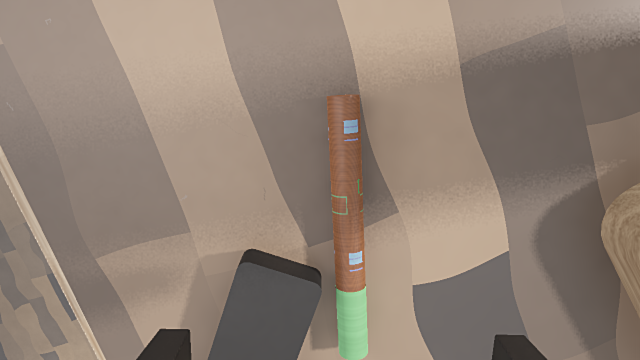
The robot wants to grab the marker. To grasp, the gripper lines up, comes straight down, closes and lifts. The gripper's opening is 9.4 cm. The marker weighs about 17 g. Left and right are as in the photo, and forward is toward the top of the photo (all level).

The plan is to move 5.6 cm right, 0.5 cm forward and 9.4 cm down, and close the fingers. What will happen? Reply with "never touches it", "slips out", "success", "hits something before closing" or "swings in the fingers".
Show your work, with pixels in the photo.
Open fingertips: (349, 229) and (529, 232)
Their height above the table: 0.8 cm
Way in: a finger hits the marker at (349, 221).
Answer: hits something before closing

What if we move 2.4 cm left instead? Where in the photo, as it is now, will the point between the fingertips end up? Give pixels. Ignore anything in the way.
(265, 351)

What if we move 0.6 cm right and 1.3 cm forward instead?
(361, 313)

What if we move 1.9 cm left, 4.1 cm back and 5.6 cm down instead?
(291, 354)

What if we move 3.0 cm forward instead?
(343, 262)
